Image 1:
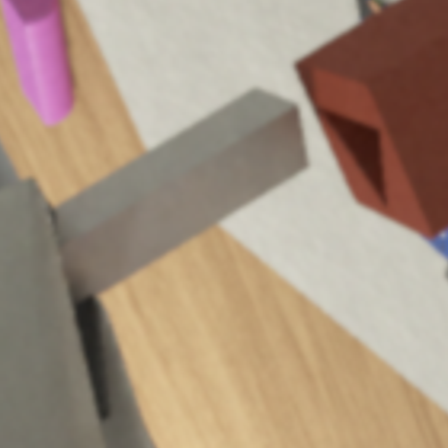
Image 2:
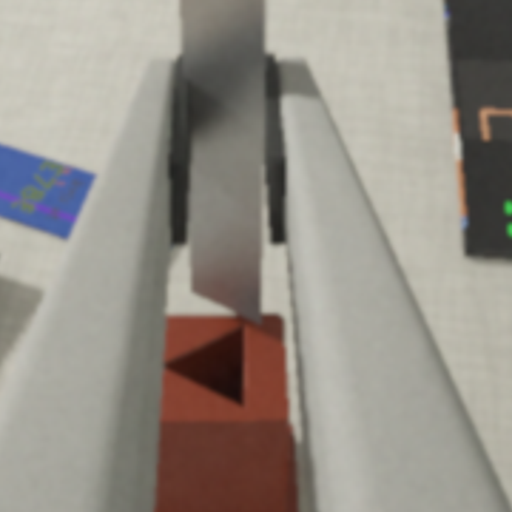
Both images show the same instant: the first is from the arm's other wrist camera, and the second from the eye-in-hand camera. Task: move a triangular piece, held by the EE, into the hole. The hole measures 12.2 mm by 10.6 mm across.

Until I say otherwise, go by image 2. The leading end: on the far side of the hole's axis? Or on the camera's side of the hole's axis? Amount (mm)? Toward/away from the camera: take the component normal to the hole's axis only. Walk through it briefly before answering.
Image 2: leading end at [237, 292], hole at [217, 365]
Image 1: leading end at [287, 119], hole at [360, 148]
Let g be the gap along the axis, d the offset away from image 2's camera, and s the offset to the right in image 2
s ≈ 2.7 mm
In image 2 it looks 9.2 mm out along the axis: 0.58 g + 0.82 d - 0.01 s = 9.2
In image 1 it looks 4.6 mm out along the axis: 0.94 g + 0.3 d - 0.14 s = 4.6
Solving: g = 2.2 mm, d = 9.7 mm
So: far side, 9.7 mm
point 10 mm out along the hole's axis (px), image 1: [277, 199]
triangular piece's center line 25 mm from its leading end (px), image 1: [86, 240]
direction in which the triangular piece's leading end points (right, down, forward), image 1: [0.85, -0.51, 0.12]
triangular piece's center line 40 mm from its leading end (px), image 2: [236, 60]
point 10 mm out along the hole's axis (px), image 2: [216, 315]
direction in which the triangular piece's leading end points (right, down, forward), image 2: [0.01, 0.80, 0.60]
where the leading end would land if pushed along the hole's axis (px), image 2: [237, 302]
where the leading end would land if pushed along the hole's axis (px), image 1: [305, 108]
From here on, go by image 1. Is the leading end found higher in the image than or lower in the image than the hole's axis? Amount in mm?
higher, 6.4 mm
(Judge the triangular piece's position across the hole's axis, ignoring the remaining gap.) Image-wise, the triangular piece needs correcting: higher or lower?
Lower
